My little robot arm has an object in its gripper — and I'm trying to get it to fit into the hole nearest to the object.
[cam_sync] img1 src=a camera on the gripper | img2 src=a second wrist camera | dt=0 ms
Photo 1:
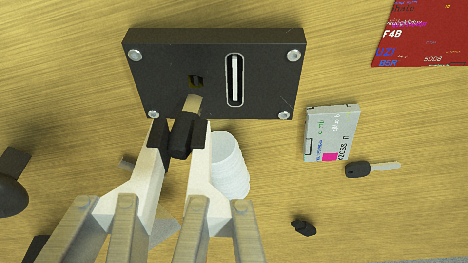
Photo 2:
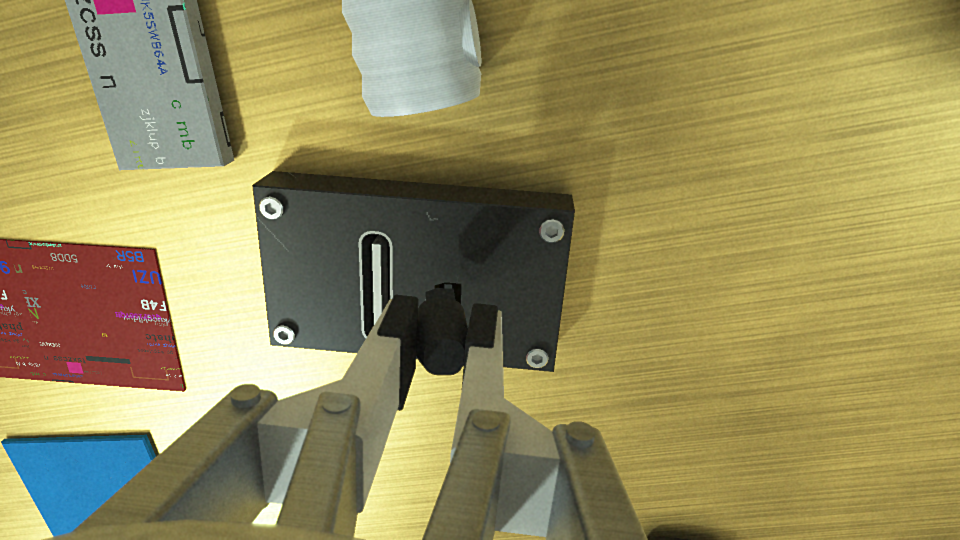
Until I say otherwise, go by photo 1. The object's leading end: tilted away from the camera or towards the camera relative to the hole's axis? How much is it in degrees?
Towards, 9.5°

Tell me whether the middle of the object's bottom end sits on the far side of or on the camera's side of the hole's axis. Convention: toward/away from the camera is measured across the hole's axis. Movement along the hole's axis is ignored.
Far side

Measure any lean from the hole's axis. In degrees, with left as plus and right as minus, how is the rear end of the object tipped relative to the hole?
+8.0°
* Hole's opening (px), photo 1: (195, 82)
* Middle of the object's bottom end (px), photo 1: (196, 99)
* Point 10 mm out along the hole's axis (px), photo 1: (193, 94)
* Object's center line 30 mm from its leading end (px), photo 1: (178, 149)
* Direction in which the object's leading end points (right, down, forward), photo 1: [0.20, -0.81, 0.55]
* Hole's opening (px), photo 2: (447, 295)
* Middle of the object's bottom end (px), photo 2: (438, 301)
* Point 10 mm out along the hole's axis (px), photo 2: (442, 313)
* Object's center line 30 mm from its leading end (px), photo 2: (443, 352)
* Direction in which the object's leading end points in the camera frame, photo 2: [-0.10, -0.31, 0.94]
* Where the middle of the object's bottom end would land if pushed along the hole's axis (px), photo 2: (443, 285)
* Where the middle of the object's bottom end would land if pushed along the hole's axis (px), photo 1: (198, 86)

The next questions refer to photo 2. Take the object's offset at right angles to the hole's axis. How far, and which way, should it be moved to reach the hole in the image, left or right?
1.8 mm right
